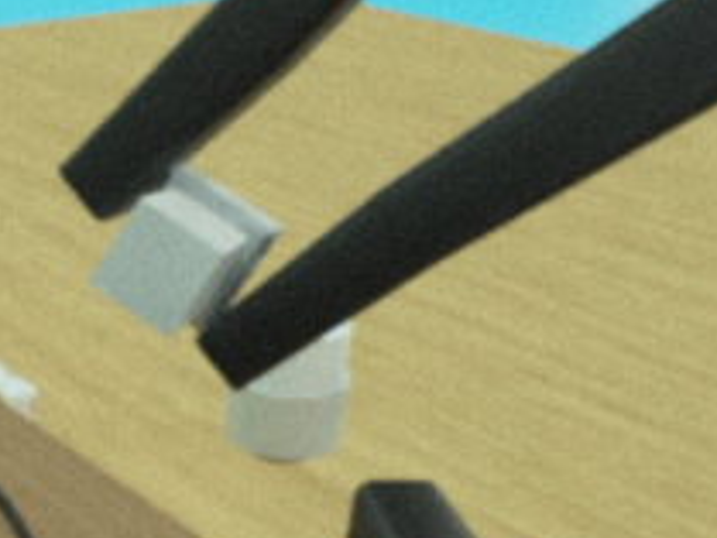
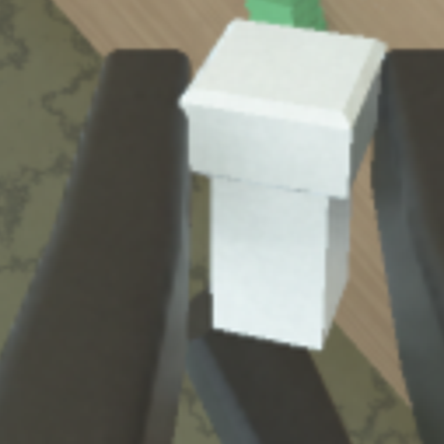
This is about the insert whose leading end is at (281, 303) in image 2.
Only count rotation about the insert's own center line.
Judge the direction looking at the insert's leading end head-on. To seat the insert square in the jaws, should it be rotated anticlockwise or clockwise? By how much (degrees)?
17.2° clockwise
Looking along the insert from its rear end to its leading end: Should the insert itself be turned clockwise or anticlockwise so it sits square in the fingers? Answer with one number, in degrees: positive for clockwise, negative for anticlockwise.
-17.2
